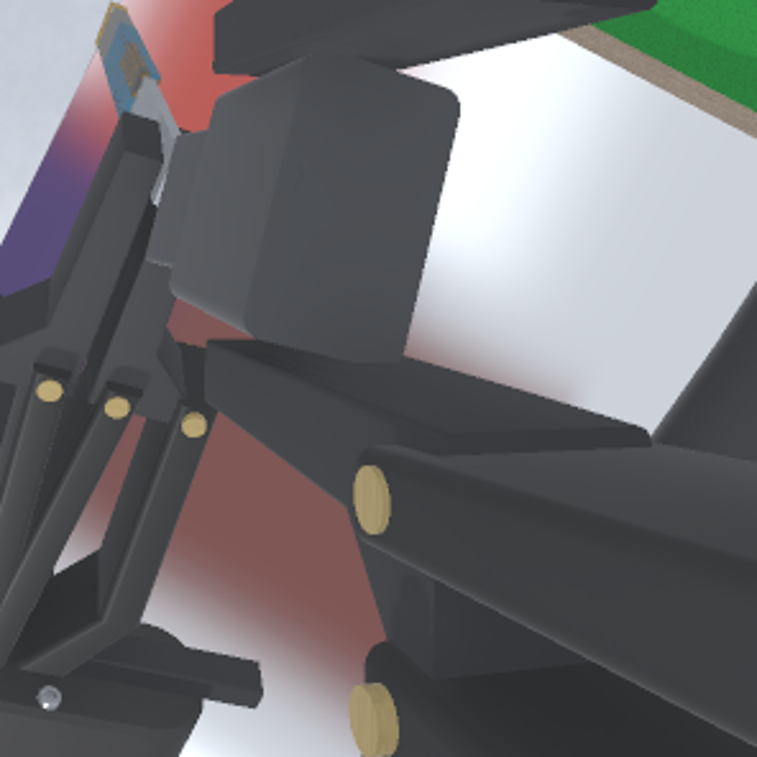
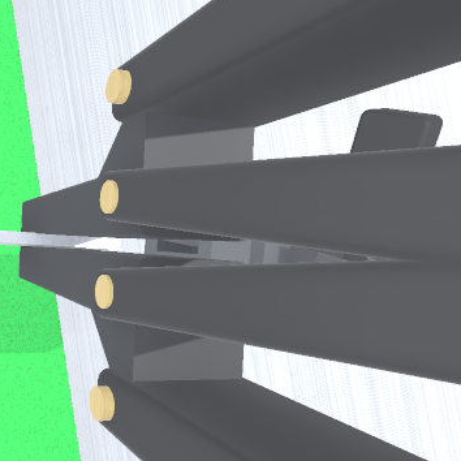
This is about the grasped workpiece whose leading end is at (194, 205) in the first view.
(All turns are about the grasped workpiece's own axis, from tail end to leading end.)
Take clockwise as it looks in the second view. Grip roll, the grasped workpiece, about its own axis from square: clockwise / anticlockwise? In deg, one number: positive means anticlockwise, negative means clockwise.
13
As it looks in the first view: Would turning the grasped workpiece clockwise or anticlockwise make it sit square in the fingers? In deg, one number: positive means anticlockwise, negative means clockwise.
13
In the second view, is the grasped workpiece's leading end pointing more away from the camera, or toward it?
Toward
